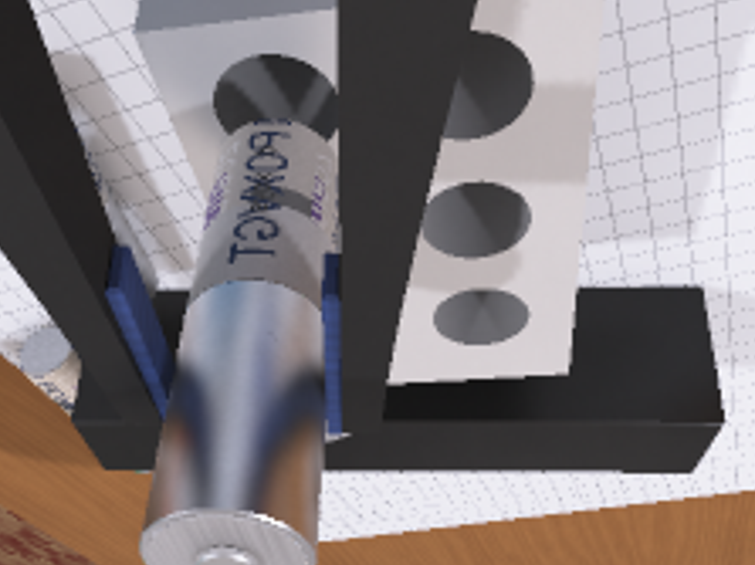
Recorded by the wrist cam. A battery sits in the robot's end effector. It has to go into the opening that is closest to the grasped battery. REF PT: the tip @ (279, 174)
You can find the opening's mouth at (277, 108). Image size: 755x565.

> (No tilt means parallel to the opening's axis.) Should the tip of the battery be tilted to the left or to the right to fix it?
The tip should be tilted to the left.

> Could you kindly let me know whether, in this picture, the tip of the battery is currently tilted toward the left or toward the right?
The tip is tilted toward the right.

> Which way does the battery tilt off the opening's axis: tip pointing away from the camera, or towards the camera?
away

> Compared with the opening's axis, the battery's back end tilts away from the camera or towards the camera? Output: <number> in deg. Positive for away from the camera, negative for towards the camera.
-10

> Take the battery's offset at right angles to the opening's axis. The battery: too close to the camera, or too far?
Too far

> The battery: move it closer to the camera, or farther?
Closer

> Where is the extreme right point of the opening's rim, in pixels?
(340, 118)

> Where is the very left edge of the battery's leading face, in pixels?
(216, 164)

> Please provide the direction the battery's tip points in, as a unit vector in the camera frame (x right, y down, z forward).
[0.03, -0.81, 0.58]

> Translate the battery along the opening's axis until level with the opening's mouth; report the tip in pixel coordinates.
(283, 127)
